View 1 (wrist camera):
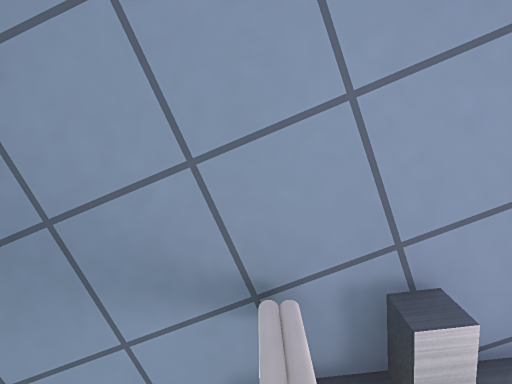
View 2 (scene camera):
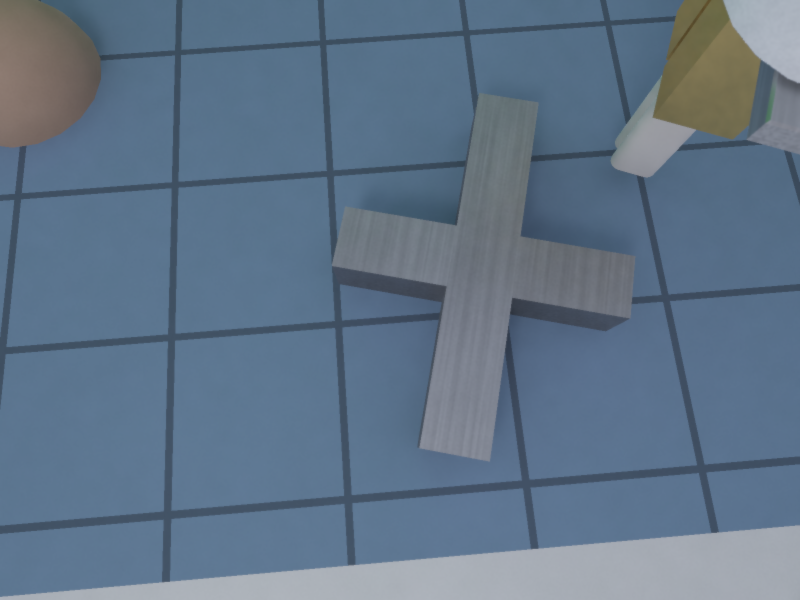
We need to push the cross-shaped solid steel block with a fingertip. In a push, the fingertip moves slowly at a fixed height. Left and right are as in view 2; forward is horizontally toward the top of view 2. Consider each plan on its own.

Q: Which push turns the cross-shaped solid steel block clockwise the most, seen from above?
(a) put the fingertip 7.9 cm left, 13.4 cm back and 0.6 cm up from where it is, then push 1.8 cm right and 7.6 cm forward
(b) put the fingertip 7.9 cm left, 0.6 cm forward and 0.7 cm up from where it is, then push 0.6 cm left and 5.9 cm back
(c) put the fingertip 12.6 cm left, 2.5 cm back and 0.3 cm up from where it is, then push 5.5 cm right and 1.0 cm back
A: (c)
